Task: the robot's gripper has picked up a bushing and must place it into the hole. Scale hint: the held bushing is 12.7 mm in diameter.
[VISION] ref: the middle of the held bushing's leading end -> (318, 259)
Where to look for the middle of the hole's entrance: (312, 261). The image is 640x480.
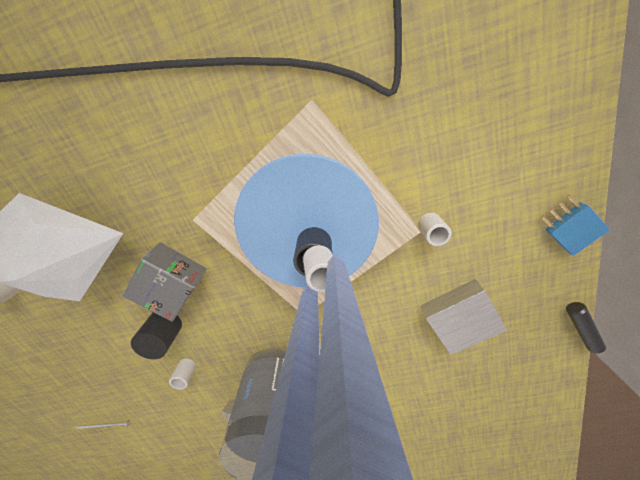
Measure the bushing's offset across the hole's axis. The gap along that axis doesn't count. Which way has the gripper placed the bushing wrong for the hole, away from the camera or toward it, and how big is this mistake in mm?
Toward the camera, 3.5 mm.
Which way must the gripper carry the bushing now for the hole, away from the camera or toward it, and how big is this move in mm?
Away from the camera, 3.5 mm.
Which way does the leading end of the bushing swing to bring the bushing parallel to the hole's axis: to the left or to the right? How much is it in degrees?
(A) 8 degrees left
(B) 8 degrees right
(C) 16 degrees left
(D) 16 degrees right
B
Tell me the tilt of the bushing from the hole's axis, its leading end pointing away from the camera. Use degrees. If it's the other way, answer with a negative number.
3
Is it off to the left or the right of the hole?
right
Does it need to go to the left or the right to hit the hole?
left
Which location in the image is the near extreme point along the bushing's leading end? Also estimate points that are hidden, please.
(318, 245)
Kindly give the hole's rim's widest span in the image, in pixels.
33
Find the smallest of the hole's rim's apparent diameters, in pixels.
28
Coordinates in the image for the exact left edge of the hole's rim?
(296, 260)
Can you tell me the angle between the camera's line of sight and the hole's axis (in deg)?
31
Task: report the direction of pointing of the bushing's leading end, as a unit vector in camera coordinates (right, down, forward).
[-0.12, -0.41, 0.91]
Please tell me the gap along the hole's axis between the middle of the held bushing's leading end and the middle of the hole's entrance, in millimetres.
3.4
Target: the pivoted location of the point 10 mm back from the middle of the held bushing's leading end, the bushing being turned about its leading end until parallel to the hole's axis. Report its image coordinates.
(317, 271)
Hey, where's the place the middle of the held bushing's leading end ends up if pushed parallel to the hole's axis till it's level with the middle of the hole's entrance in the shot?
(318, 255)
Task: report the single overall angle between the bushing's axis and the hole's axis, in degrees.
8
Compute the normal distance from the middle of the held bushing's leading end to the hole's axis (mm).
4.2
